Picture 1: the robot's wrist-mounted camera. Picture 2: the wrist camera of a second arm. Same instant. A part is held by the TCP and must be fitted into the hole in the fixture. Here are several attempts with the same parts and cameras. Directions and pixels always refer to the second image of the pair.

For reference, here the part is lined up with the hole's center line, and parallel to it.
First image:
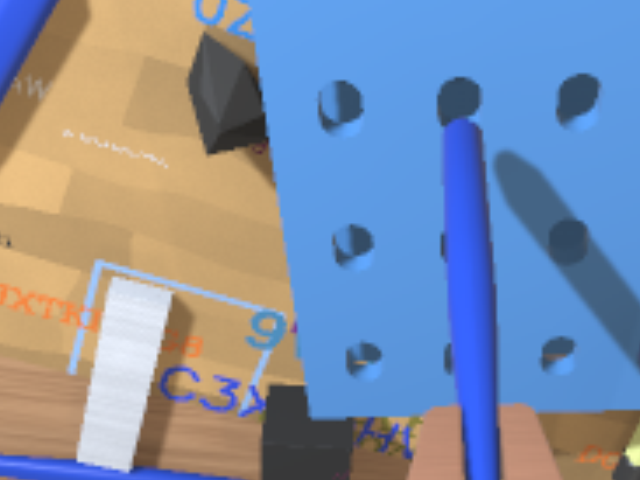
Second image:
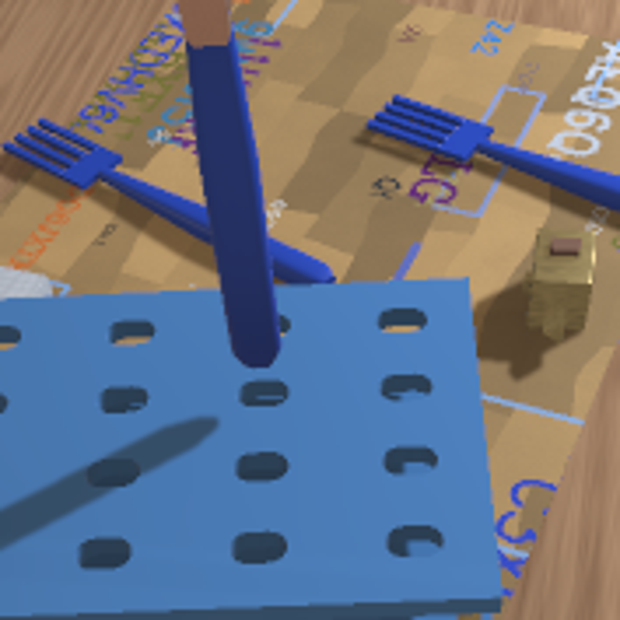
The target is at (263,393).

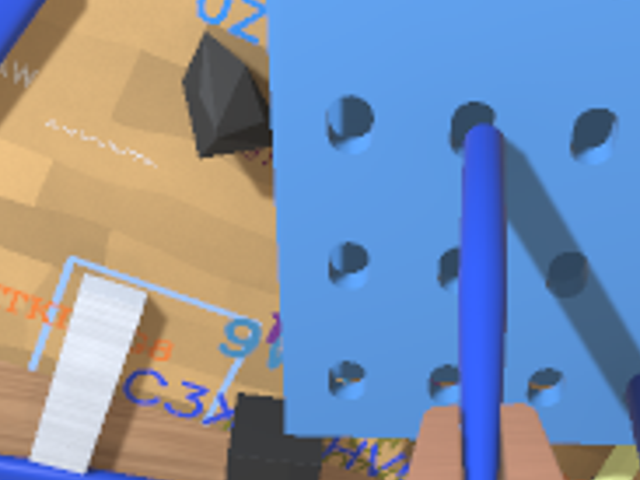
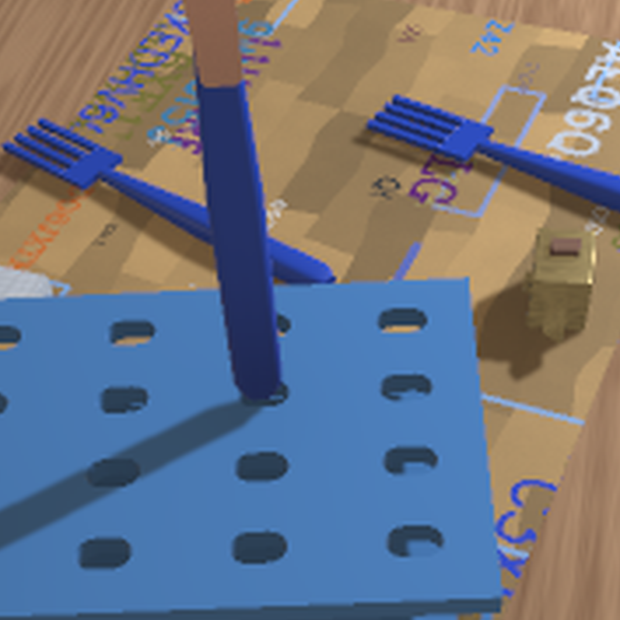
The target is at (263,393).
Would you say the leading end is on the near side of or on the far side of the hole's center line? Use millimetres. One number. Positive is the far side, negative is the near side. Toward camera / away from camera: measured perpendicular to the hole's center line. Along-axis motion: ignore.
-1.8
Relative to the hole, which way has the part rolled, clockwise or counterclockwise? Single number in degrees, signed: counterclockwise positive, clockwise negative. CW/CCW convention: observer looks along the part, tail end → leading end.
1
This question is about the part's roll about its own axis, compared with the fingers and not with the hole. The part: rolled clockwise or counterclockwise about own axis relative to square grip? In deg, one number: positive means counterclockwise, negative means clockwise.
-4
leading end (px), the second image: (259,393)

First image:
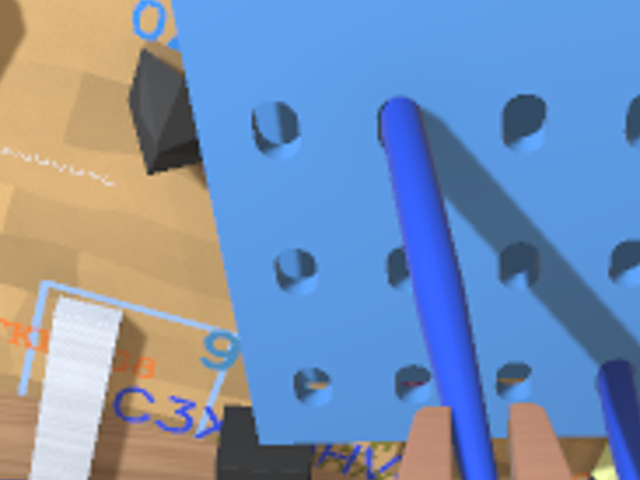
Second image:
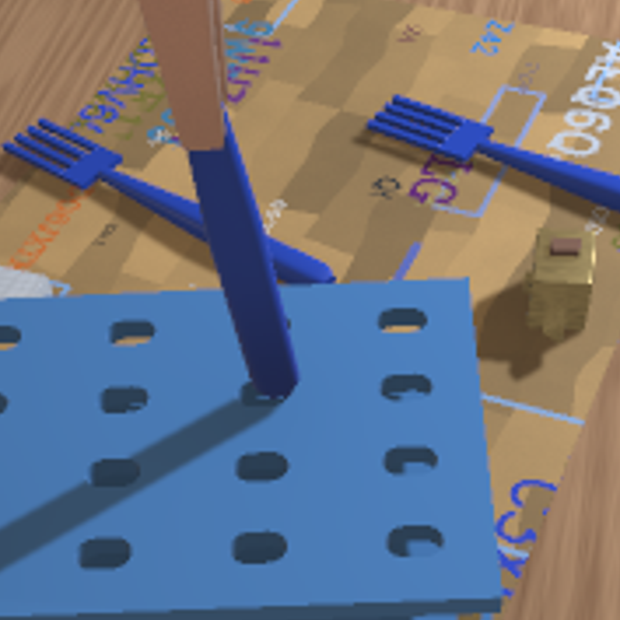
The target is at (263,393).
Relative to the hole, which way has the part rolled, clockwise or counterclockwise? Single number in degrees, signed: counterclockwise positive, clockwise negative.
0
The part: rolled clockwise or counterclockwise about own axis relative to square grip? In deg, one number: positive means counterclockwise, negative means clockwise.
0
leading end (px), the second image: (278,390)

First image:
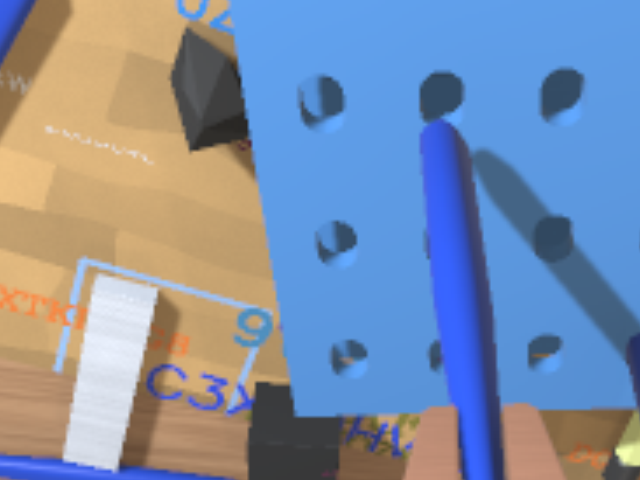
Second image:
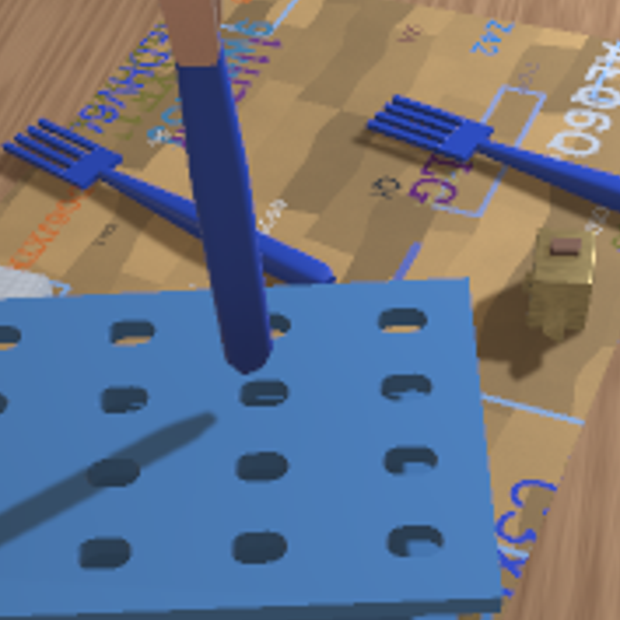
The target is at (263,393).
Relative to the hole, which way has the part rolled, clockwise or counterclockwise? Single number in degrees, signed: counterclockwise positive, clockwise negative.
28
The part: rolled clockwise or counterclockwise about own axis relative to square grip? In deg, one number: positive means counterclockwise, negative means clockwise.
28
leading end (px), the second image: (251,365)

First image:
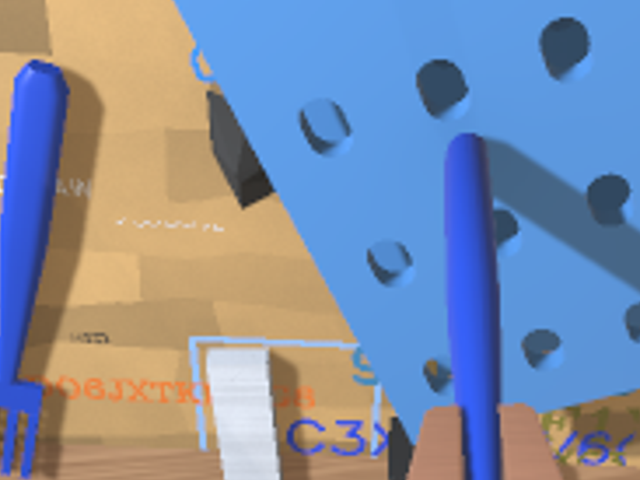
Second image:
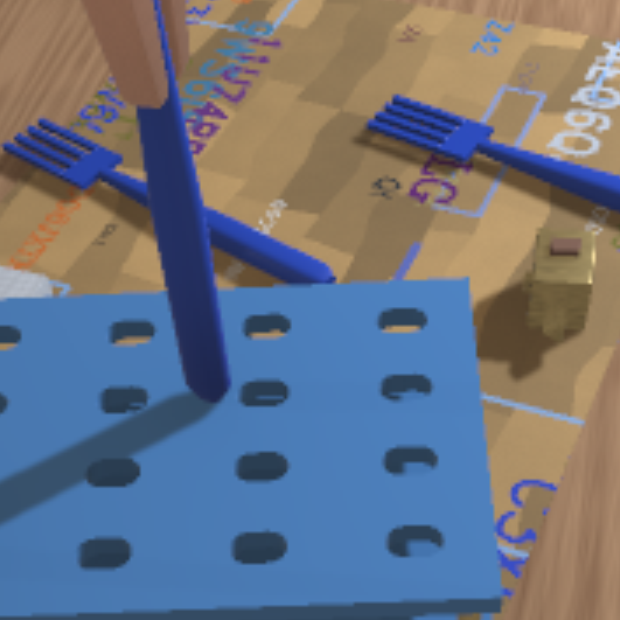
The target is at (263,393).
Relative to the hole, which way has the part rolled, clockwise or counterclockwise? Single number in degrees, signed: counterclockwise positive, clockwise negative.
-30
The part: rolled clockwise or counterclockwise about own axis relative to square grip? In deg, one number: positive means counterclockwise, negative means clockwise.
-11
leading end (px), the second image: (210,394)
